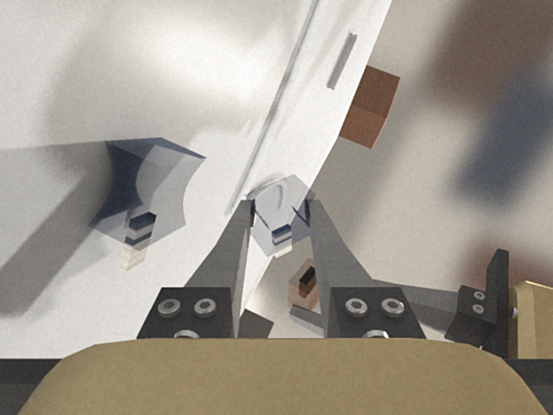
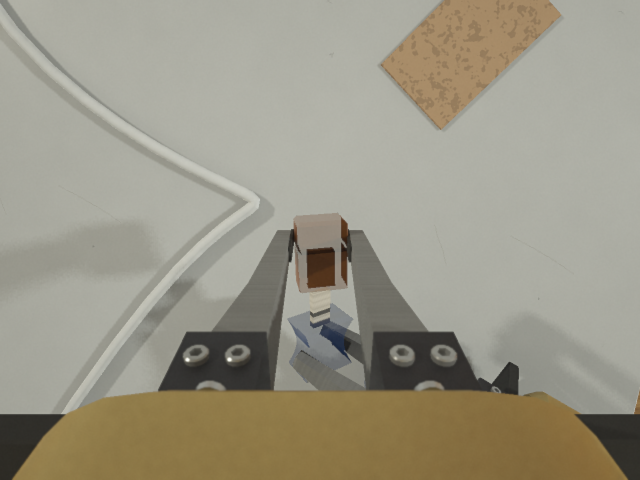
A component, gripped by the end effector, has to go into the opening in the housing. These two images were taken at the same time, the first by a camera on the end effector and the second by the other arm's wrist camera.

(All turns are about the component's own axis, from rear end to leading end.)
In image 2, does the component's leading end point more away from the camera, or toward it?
Toward
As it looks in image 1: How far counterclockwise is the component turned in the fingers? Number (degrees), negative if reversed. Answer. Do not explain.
31
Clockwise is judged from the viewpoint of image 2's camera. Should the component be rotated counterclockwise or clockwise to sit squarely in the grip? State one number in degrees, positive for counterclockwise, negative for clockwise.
31
